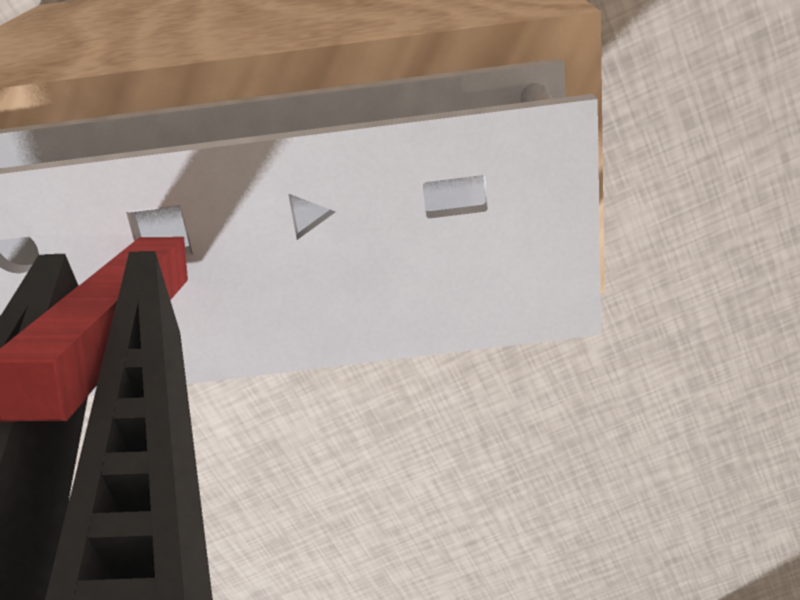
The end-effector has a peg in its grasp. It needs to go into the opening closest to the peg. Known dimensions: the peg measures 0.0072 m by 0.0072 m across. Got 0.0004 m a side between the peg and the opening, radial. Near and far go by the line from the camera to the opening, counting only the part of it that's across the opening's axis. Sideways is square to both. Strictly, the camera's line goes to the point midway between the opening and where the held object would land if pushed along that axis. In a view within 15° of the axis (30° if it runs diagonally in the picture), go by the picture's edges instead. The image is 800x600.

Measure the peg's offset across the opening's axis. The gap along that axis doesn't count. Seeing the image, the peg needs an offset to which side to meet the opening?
The left
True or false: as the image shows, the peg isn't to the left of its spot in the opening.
True
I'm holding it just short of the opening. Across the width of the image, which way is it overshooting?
To the right.
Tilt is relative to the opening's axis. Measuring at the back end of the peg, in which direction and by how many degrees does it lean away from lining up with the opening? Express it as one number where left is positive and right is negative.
+8°
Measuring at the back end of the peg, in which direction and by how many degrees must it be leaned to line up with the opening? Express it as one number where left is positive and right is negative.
-8°
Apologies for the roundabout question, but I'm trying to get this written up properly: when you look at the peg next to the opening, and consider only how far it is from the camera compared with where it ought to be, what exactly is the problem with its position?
It's too far from the camera
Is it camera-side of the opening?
No.
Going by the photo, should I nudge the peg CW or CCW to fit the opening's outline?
Nudge it 6° CCW.
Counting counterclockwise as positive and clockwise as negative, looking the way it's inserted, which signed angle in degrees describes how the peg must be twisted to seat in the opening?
6°
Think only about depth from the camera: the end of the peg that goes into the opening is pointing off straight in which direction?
Away from the camera
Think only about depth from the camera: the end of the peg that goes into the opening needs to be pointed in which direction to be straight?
Toward the camera
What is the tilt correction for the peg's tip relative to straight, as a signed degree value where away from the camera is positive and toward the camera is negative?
-7°
